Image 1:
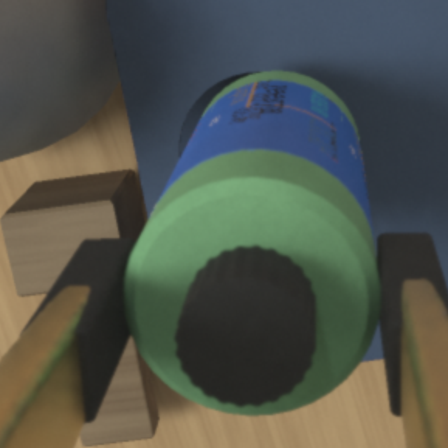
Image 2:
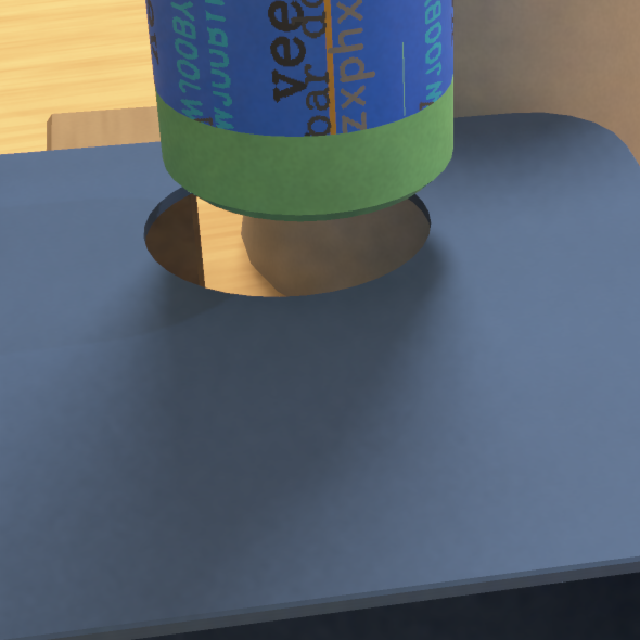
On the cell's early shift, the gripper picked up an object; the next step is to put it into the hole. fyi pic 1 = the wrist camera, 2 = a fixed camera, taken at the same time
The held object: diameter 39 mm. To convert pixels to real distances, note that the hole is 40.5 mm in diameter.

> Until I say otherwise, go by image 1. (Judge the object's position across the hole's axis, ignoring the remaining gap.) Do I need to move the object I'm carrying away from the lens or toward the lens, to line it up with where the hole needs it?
I need to move it away from the lens.
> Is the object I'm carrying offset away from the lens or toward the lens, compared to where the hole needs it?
It's offset toward the lens.
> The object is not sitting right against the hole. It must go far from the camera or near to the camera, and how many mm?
Far from the camera, by 4.7 mm.
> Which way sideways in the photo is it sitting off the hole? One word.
right
